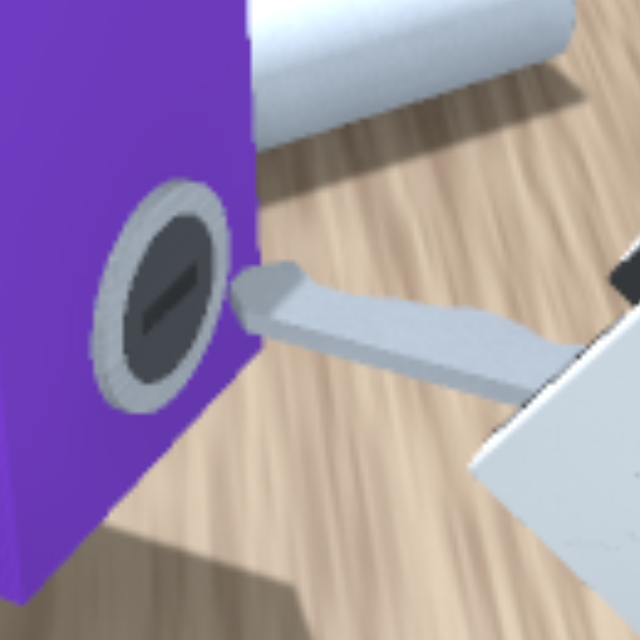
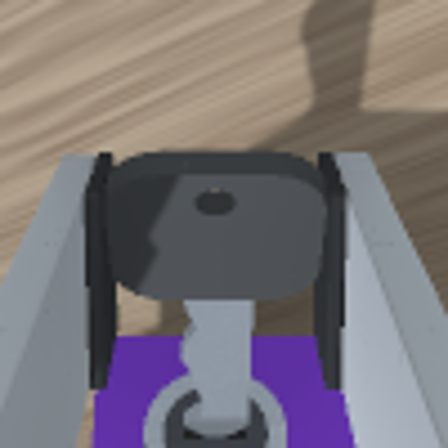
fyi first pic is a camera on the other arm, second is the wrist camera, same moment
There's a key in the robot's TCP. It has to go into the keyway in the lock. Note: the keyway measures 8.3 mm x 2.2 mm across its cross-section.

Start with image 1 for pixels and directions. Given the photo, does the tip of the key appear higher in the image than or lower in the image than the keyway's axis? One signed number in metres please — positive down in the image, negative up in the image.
-0.0023
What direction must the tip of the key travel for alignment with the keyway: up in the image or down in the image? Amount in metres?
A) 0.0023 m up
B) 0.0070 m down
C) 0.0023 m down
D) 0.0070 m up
C
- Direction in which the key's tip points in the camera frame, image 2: [0.02, 0.56, 0.83]
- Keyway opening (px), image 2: (215, 431)
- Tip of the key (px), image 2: (215, 429)
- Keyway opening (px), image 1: (169, 298)
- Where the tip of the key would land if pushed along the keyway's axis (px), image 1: (167, 267)
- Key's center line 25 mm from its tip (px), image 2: (215, 326)
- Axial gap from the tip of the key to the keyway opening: 0.0064 m
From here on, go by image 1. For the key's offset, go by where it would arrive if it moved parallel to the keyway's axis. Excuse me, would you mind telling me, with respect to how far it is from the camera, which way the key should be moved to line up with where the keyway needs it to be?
Farther from the camera
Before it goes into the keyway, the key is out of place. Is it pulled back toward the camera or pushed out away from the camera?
Pulled back
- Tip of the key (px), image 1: (237, 285)
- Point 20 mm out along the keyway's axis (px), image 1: (390, 359)
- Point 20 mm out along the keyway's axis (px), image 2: (215, 355)
